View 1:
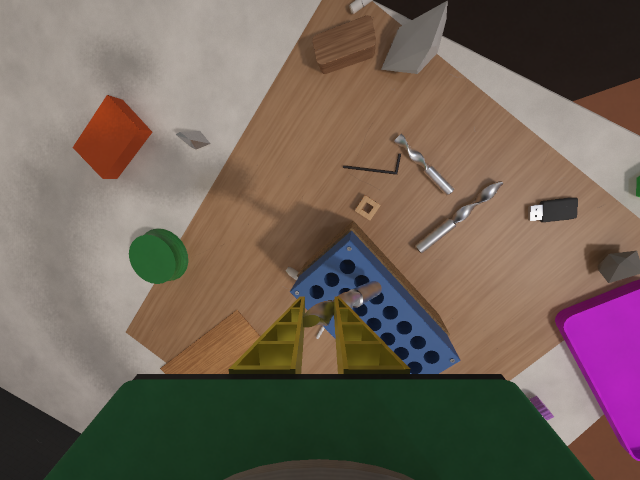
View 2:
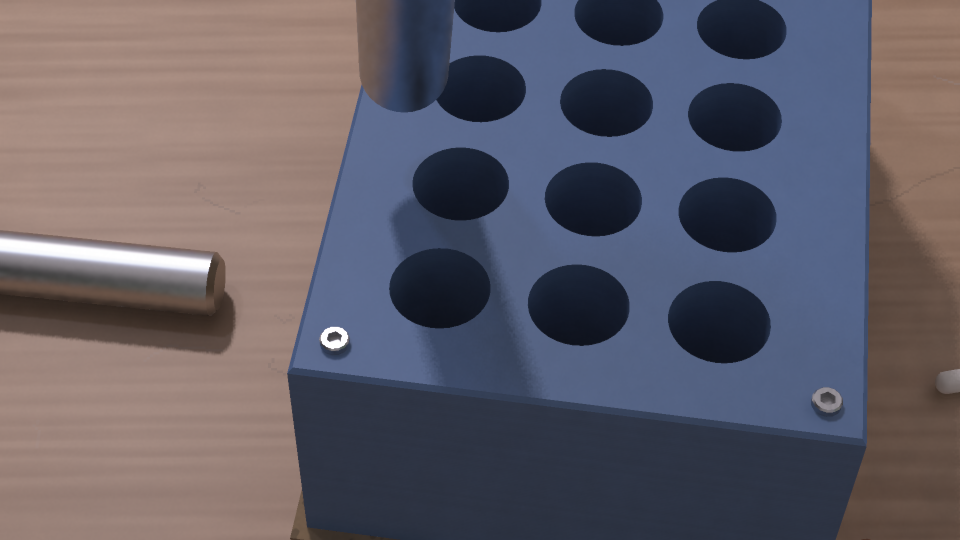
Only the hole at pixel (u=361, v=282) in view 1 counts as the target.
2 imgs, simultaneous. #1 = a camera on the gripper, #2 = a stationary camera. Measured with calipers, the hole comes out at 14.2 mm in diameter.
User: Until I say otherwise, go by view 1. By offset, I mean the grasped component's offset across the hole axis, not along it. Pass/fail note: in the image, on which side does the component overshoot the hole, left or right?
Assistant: Right
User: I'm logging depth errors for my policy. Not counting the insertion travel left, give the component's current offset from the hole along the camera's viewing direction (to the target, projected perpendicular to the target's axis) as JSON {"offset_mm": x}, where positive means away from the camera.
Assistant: {"offset_mm": -1.0}
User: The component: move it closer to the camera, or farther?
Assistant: Farther
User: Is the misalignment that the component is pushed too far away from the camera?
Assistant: No
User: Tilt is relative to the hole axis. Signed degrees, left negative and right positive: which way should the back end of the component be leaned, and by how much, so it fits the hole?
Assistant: +18.7°
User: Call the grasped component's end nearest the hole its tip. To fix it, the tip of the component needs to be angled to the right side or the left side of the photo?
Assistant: It needs to be angled to the left side.
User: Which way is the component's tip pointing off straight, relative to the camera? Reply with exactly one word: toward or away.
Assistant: away
